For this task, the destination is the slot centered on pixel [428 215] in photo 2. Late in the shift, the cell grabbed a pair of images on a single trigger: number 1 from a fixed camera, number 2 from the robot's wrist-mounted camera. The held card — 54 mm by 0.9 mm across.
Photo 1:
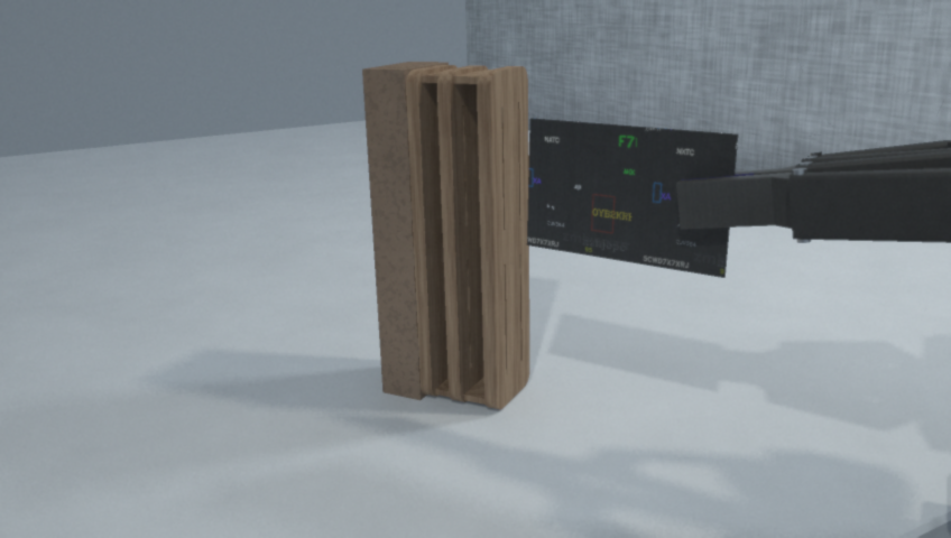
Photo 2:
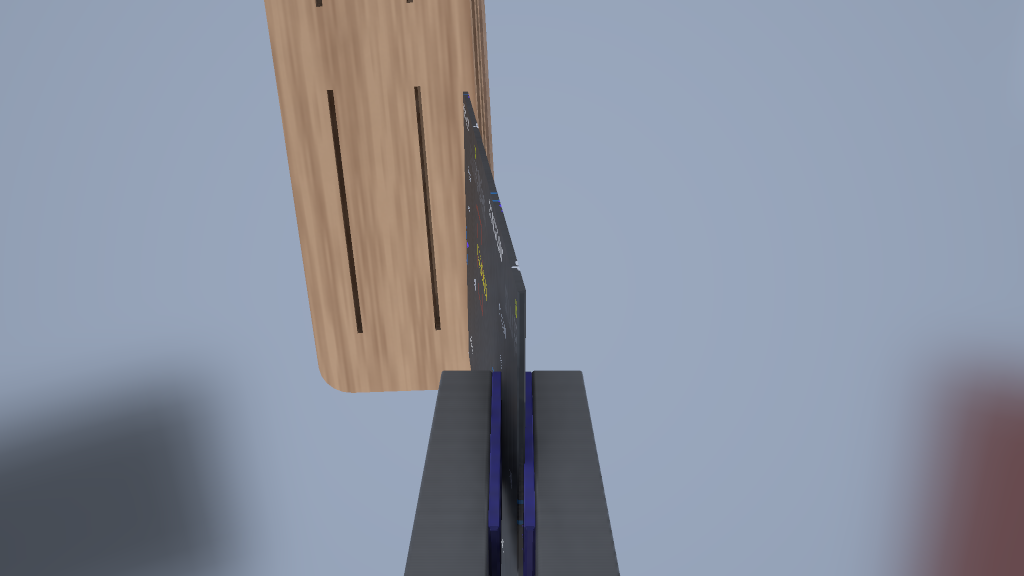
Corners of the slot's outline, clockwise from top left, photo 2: (414, 91), (420, 91), (440, 325), (434, 325)
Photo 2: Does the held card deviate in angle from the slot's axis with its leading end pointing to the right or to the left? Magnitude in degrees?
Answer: Left, 6 deg
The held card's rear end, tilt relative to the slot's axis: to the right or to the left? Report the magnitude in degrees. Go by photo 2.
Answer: Right, 6 deg
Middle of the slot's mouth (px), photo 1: (503, 169)
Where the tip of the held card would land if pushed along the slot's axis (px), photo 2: (471, 201)
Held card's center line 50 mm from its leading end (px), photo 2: (492, 355)
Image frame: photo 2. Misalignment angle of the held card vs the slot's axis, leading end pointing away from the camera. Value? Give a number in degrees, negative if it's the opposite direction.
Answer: 2
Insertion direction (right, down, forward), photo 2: [0.00, -0.44, 0.90]
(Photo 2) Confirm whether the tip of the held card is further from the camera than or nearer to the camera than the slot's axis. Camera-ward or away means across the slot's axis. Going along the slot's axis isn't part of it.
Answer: Nearer
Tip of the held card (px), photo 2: (468, 230)
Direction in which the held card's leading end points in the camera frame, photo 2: [-0.11, -0.42, 0.90]
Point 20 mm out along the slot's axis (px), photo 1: (545, 173)
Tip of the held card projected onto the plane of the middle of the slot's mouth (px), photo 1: (494, 180)
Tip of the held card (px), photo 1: (528, 182)
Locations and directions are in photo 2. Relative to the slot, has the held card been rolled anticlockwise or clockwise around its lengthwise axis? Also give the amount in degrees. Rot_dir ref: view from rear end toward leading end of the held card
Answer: Clockwise, 2 deg
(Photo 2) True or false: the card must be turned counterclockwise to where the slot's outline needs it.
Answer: True
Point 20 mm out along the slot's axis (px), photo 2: (420, 254)
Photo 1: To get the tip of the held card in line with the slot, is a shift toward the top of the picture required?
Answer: Yes
